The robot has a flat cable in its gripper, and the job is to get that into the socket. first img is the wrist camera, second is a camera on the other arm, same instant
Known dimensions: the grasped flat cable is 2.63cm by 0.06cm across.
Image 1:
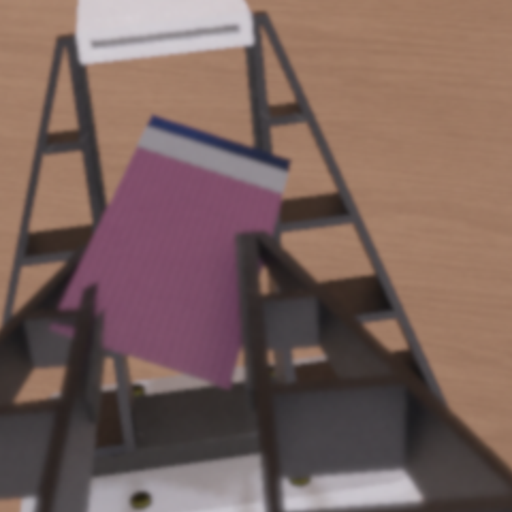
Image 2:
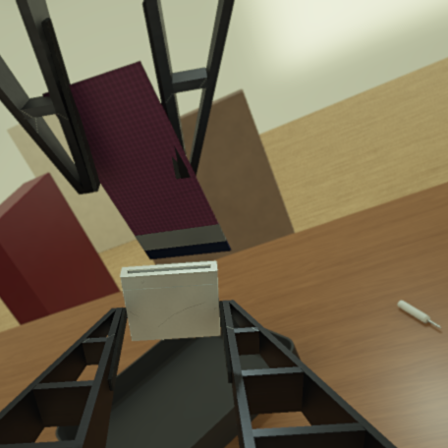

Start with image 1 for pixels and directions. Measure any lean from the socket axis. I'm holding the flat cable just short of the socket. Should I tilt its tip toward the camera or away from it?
Away from the camera.
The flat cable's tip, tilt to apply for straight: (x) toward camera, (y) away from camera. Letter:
y
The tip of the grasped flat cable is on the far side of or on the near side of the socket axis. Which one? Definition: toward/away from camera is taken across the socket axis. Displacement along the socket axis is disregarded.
Far side
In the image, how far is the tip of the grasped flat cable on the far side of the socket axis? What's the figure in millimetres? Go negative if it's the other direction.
16.2
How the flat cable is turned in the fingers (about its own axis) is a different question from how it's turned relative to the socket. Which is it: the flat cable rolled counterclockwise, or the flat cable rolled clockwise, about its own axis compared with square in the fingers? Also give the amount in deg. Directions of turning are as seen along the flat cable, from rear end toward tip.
Clockwise, 18.2 degrees
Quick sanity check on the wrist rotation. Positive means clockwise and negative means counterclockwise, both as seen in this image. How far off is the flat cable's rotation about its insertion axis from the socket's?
19.2°
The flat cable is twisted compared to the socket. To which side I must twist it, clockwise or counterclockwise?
Counterclockwise
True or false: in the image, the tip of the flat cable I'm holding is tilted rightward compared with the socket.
True
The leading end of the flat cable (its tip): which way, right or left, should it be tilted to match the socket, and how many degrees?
Left, 20.3°
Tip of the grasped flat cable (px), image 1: [221, 137]
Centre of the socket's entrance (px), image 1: [165, 37]
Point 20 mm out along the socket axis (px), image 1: [172, 72]
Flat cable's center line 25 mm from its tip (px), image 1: [189, 224]
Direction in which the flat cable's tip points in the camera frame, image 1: [0.21, -0.61, 0.76]
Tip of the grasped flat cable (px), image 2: [189, 254]
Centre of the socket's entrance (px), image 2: [168, 269]
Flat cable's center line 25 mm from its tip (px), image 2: [150, 187]
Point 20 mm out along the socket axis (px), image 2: [162, 213]
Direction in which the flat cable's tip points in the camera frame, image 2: [0.39, 0.65, 0.65]
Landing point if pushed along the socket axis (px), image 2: [192, 293]
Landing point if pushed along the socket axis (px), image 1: [214, 110]
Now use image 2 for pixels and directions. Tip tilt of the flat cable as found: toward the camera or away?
As found, the tip is tilted 10.1° away from the camera.
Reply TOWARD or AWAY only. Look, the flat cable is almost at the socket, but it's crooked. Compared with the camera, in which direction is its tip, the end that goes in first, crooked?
AWAY
